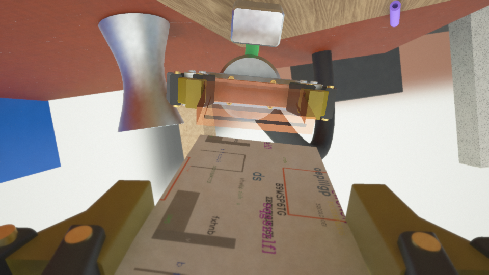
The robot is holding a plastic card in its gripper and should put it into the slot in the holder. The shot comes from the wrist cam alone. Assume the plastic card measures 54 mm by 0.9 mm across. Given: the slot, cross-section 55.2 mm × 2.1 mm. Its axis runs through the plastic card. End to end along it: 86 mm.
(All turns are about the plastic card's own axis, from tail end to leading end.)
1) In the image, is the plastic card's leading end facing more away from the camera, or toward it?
away
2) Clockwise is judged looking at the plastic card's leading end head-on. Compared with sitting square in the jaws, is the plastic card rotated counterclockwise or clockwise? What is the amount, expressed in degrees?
counterclockwise, 5 degrees
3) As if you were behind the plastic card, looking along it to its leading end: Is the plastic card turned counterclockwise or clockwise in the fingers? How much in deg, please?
clockwise, 5 degrees
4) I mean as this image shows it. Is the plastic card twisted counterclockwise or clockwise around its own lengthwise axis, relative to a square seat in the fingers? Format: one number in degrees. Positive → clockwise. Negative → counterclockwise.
5
